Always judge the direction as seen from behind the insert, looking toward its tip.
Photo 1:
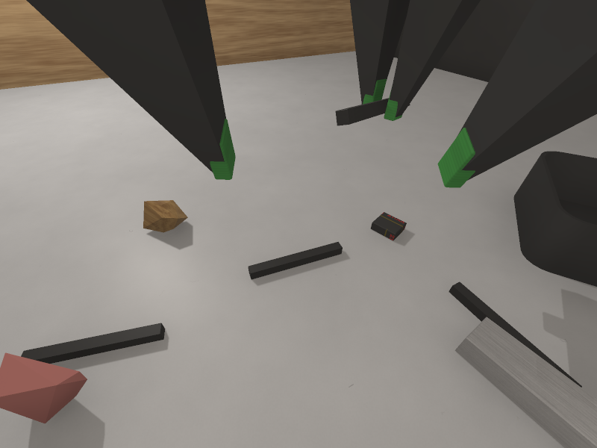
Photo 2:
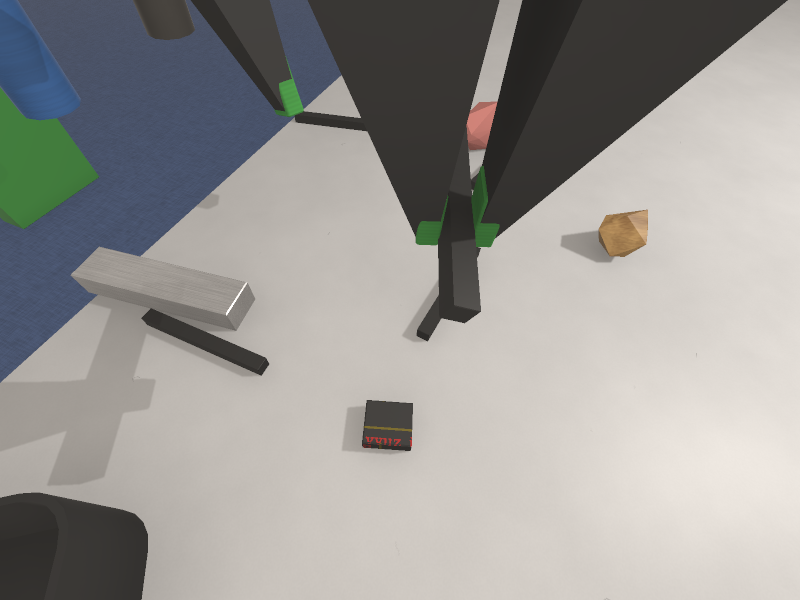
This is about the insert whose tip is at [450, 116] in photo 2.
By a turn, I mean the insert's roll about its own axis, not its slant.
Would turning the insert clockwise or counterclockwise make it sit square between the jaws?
Counterclockwise
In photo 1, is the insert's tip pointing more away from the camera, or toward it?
Toward
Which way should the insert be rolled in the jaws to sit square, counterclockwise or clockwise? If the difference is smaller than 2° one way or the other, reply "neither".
Counterclockwise
